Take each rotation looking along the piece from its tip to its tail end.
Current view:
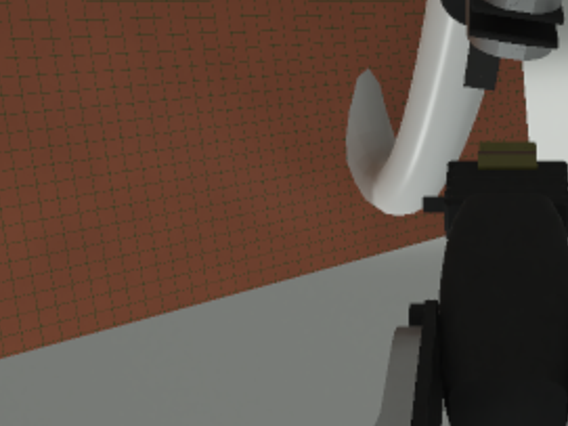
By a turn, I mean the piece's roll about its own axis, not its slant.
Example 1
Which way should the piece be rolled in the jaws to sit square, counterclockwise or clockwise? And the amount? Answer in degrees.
0 degrees
